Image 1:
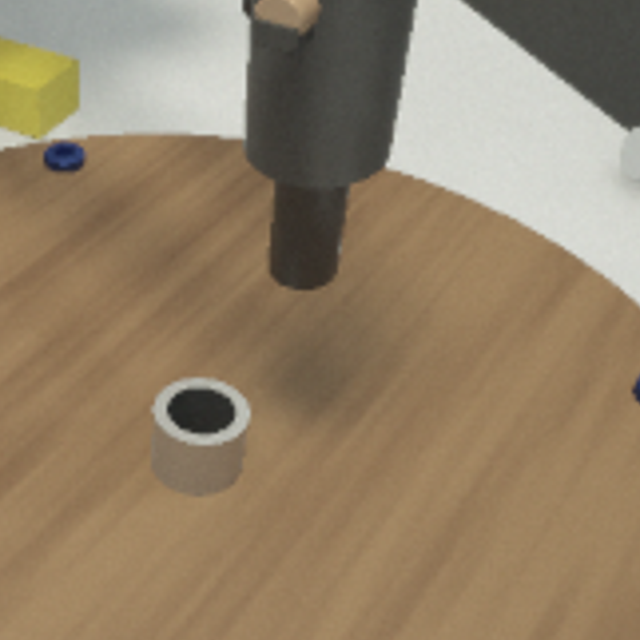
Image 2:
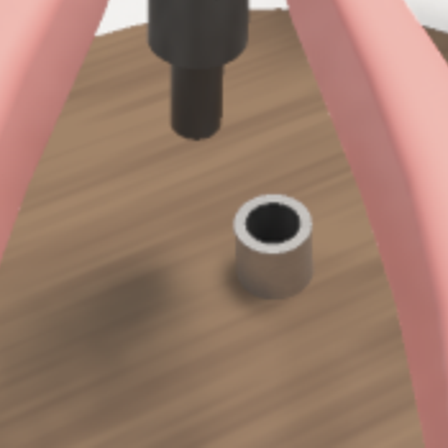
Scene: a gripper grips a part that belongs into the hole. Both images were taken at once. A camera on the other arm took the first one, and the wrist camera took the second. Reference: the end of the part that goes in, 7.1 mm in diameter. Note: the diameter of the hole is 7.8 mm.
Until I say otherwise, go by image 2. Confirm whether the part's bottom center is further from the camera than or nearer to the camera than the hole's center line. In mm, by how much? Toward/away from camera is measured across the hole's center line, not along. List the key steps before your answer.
Image 2: bottom at (195, 123), hole at (272, 223)
Image 1: bottom at (302, 269), hole at (201, 410)
Let g be the gap along the axis, d the offset away from image 2's camera, and s the offset to the right in image 2
s ≈ -9.8 mm
In image 2 it looks 12.9 mm out along the axis: 0.71 g + 0.7 d + 0.02 s = 12.9
In image 1 it looks 15.4 mm out along the axis: 0.73 g - 0.55 d - 0.42 s = 15.4
Solving: g = 16.8 mm, d = 1.7 mm
Answer: further, 1.7 mm

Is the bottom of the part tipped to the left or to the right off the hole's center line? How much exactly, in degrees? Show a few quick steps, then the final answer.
Bottom at (195, 123)
10 mm back along its center line: (197, 62)
If it were straight, that would be at (191, 63)
The difference has a component of 5.5 px to the right
At about 7.49 px/mm, that's 5.5 / 7.49 = 0.7 mm
Its back end leans asin(0.7 / 10) = 4° that way, so its bottom points to the left
Answer: left, 4°

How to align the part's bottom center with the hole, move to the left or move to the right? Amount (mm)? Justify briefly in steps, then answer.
Bottom at (195, 123), hole at (272, 223)
Gap along the axis ≈ 16.8 mm
Pushed straight in, it lands at (202, 218)
Its miss has a component of 70.0 px to the left
Scale that way ≈ 7.11 px/mm
Offset = 70.0 / 7.11 = 9.8 mm
Answer: right, 9.8 mm

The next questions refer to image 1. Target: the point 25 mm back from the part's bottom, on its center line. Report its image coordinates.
(329, 33)

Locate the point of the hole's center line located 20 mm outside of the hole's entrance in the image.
(216, 263)

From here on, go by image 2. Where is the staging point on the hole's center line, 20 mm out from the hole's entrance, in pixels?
(267, 108)

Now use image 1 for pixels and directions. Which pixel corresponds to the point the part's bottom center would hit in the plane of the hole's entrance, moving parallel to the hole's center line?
(281, 390)

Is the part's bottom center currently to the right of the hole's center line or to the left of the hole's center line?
right
